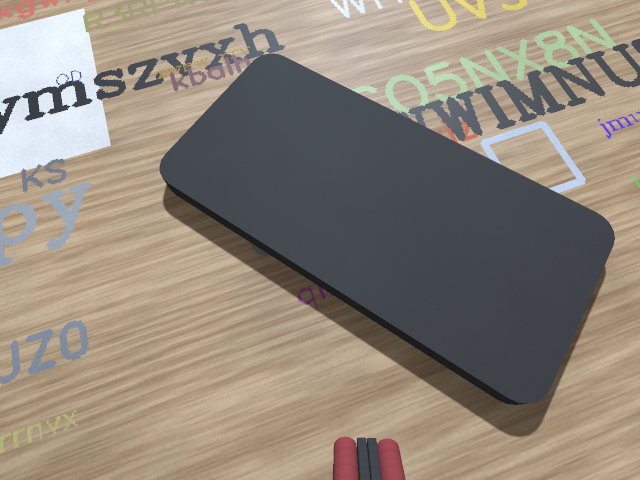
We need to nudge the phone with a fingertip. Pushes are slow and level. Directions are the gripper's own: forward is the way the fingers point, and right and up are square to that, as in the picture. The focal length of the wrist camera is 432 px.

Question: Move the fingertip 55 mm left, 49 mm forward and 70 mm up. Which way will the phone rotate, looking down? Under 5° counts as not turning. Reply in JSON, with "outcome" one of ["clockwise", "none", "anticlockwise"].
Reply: {"outcome": "clockwise"}

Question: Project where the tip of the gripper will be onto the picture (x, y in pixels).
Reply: [209, 184]

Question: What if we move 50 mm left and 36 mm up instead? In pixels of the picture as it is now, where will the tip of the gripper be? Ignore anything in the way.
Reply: [178, 329]
